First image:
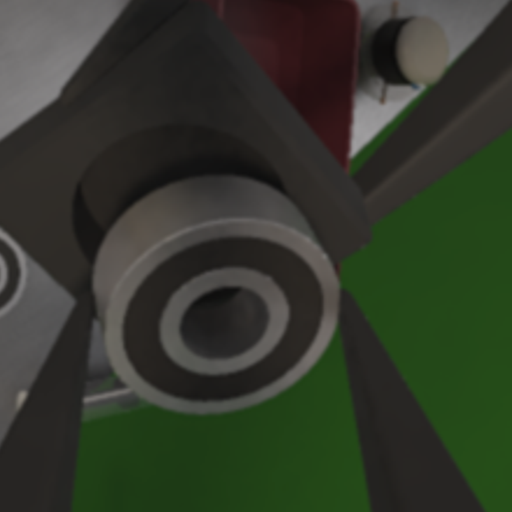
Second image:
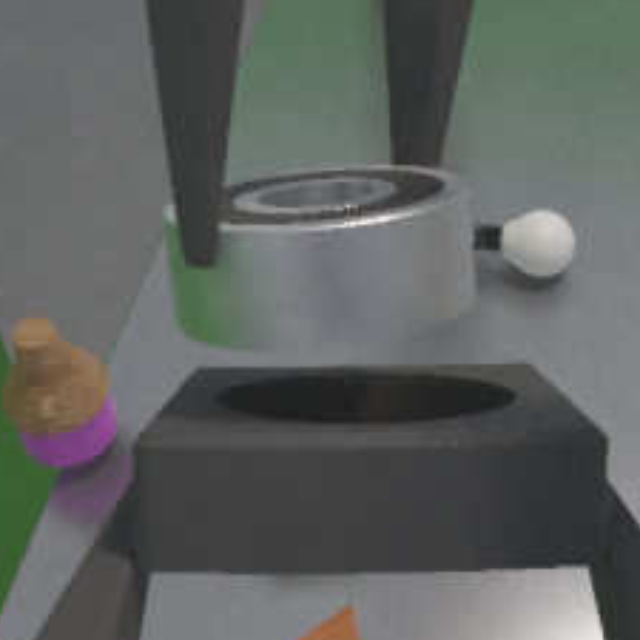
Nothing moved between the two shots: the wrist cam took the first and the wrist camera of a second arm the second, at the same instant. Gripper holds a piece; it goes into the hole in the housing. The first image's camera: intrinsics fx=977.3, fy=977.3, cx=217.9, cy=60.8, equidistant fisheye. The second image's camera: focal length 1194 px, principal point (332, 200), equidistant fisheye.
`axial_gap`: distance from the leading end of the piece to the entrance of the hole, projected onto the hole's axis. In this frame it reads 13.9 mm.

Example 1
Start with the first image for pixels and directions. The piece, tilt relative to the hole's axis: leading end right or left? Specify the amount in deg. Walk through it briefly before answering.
Leading end at (206, 275)
10 mm back along its center line: (217, 304)
If it were straight, that would be at (206, 307)
The difference has a component of 10.9 px right
At about 5.46 px/mm, that's 10.9 / 5.46 = 2.0 mm
Its tail end leans asin(2.0 / 10) = 12° that way, so its leading end points left
So: 12 deg left

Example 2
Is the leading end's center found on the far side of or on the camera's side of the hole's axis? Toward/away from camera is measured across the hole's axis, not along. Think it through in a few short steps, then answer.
The first image: leading end at (206, 275), hole at (180, 220)
The second image: leading end at (325, 302), hole at (365, 395)
Let g be the gap along the axis, d the offset away from the first image's camera, and s the offset to the right in the first image
s ≈ 5.0 mm
In the first image it looks 10.4 mm out along the axis: 0.56 g + 0.83 d - 0.02 s = 10.4
In the second image it looks 13.4 mm out along the axis: 0.99 g + 0.1 d - 0.13 s = 13.4
Solving: g = 13.9 mm, d = 3.3 mm
So: far side

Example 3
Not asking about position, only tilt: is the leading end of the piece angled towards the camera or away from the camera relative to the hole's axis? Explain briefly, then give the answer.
Leading end at (206, 275)
10 mm back along its center line: (217, 304)
If it were straight, that would be at (206, 307)
The difference has a component of 2.3 px towards the camera
At about 4.2 px/mm, that's 2.3 / 4.2 = 0.5 mm
Its tail end leans asin(0.5 / 10) = 3° that way, so its leading end points away from the camera
So: away

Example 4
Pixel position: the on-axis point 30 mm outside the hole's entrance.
(178, 314)

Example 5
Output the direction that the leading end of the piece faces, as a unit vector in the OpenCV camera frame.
[-0.22, -0.36, 0.91]

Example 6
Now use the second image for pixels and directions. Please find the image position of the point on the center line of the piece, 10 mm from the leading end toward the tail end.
(318, 235)

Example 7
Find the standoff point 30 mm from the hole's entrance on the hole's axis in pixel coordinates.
(363, 191)

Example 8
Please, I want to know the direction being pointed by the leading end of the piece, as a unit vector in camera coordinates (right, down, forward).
[0.09, 0.98, 0.20]

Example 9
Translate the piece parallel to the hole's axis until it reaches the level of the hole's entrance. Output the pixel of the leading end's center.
(326, 398)

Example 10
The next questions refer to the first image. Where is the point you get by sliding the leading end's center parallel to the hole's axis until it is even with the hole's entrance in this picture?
(205, 233)
